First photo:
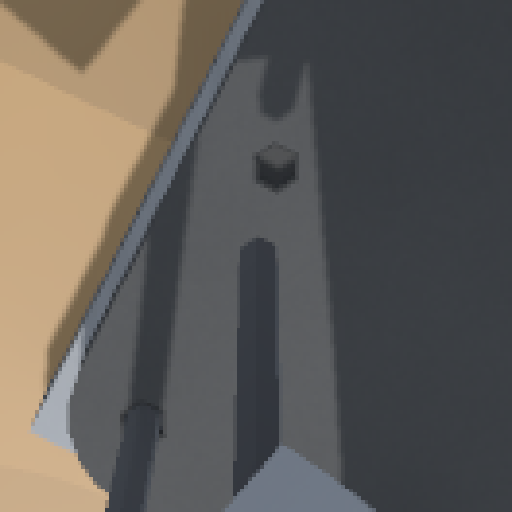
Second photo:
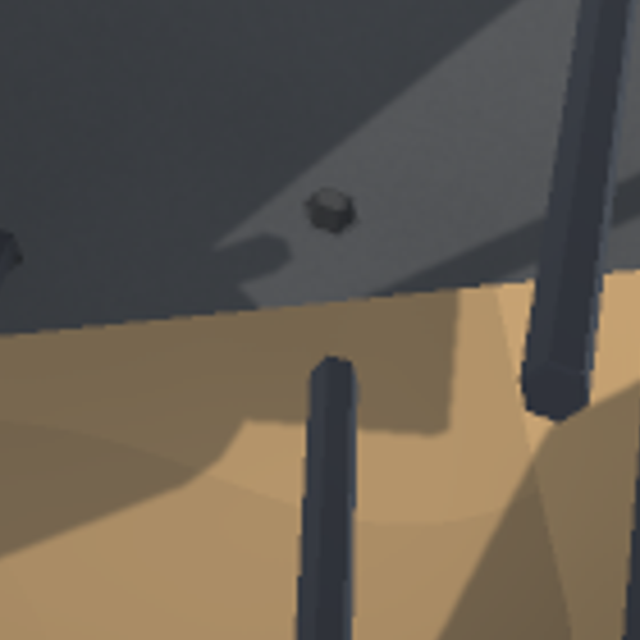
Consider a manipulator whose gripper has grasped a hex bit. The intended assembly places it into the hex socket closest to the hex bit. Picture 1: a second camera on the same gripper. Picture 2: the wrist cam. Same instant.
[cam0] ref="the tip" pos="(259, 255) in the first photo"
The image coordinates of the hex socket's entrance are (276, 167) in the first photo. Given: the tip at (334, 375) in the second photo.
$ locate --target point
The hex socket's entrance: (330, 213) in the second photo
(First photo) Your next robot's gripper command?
Tilt the hex bit's tail end 9° toward the top of the picture, pivoting on its tip. Turn it 4° clockwise, as seen from its tail end. Shift the hex bit 1.6 mm to the right and 3.9 mm toward the top of the picture. Then guide it straight in.
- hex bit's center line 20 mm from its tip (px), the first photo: (258, 341)
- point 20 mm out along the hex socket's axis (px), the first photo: (277, 198)
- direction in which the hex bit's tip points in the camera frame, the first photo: [0.00, -0.36, 0.93]
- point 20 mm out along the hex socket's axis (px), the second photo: (291, 340)
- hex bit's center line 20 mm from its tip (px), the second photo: (328, 511)
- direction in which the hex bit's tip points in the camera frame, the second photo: [0.01, -0.48, 0.88]
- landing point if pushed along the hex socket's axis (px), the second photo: (381, 204)
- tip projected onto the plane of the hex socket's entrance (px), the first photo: (259, 208)

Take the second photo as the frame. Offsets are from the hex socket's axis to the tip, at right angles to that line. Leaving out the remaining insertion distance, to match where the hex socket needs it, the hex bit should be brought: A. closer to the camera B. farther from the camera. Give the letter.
B

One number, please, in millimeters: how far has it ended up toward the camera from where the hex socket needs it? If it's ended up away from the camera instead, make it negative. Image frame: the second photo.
+2.1 mm
